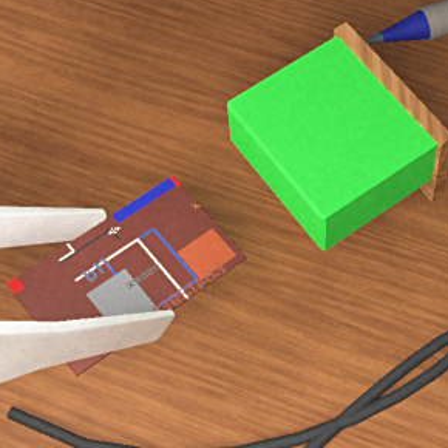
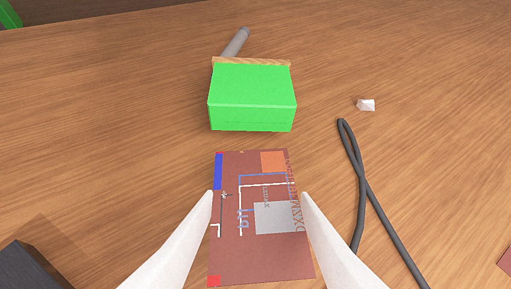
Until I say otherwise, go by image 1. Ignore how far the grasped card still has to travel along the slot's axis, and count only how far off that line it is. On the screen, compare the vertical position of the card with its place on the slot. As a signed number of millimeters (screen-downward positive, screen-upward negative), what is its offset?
-5.0 mm
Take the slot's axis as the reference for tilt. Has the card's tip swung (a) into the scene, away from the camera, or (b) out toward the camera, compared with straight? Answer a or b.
a
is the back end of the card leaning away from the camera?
no
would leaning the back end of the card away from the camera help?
yes
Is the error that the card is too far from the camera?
No
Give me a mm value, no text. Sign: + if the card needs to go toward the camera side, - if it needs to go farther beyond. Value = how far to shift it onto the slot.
-3.0
